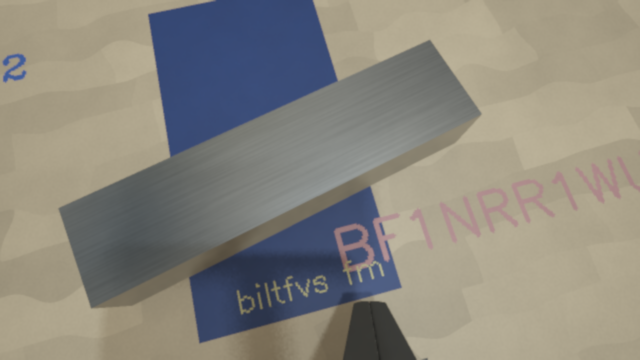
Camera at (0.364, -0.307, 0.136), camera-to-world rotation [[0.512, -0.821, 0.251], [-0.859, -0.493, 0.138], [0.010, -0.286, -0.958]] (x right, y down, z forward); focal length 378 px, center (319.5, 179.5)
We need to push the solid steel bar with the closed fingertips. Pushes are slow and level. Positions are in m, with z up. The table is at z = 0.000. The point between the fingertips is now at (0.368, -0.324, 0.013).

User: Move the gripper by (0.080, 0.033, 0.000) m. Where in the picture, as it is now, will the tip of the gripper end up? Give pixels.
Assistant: (394, 67)

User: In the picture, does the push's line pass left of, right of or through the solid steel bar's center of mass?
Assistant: Right of it

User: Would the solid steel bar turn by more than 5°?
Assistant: Yes.

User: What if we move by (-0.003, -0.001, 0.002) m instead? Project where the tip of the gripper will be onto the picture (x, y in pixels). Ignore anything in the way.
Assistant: (366, 321)

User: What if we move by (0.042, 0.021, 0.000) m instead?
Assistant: (373, 167)
